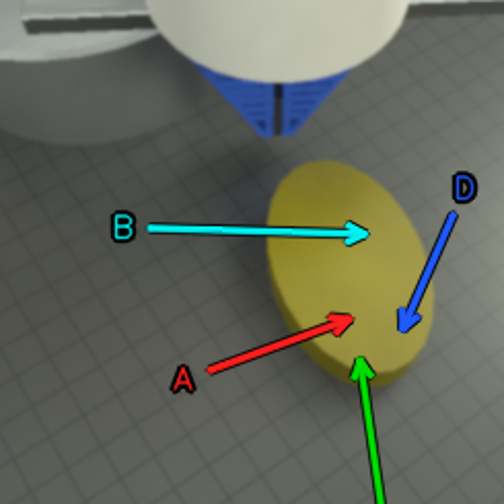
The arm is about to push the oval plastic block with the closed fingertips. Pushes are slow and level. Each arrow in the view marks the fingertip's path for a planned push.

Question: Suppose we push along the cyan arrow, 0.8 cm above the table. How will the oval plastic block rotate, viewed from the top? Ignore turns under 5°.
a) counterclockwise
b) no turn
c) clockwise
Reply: c
